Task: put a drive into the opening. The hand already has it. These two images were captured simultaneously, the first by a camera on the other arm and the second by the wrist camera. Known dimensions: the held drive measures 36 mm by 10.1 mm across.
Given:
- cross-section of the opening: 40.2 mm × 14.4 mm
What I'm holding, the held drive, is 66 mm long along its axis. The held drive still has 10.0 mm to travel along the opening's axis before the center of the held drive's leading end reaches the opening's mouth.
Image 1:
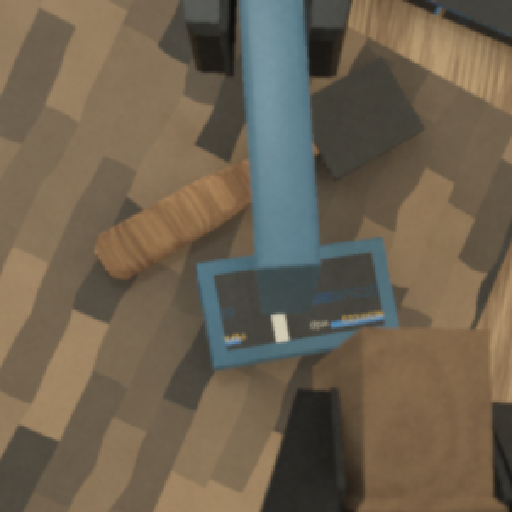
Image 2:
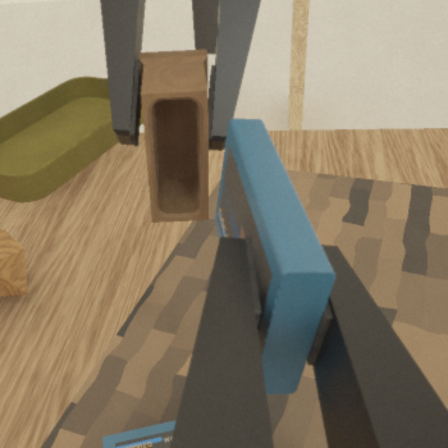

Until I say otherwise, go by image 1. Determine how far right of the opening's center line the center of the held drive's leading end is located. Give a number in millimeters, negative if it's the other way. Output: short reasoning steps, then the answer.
Leading end at (287, 293), opening at (386, 351)
Gap along the axis ≈ 10.0 mm
Pushed straight in, it lands at (287, 350)
Its miss has a component of 98.4 px left
Scale that way ≈ 5.64 px/mm
Offset = 98.4 / 5.64 = 17.4 mm
Answer: -17.4

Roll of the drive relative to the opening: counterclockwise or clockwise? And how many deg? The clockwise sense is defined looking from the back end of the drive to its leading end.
Clockwise, 6 degrees

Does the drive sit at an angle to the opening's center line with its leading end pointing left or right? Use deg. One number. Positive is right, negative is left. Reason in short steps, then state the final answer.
Leading end at (287, 293)
50 mm back along its center line: (269, 19)
If it were straight, that would be at (284, 19)
The difference has a component of 15.3 px left
At about 5.54 px/mm, that's 15.3 / 5.54 = 2.8 mm
Its back end leans asin(2.8 / 50) = 3° that way, so its leading end points right
Answer: 3

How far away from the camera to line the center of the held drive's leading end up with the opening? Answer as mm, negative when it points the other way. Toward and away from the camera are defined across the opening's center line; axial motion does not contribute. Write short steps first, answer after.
Image 1: leading end at (287, 293), opening at (386, 351)
Image 2: leading end at (237, 175), opening at (177, 162)
Let g be the gap along the axis, d the offset away from image 1's camera, and s the offset to the right in image 1
s ≈ -17.4 mm
In image 1 it looks 10.6 mm out along the axis: 0.99 g - 0.15 d - 0.01 s = 10.6
In image 2 it looks 4.4 mm out along the axis: 0.48 g + 0.86 d - 0.16 s = 4.4
Solving: g = 10.0 mm, d = -3.7 mm
Answer: 3.7

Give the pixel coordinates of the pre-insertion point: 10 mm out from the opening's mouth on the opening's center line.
(385, 296)

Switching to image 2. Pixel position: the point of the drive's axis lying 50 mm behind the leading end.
(273, 286)

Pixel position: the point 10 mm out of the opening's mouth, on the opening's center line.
(178, 178)

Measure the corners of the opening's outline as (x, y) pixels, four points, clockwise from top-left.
(150, 102), (199, 99), (201, 214), (158, 216)

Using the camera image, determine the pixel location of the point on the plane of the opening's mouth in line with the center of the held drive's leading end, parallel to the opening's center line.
(234, 159)

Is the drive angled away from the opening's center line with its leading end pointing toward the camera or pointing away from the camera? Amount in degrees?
Toward, 1 degree

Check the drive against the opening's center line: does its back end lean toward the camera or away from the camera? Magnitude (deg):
Away, 1 degree
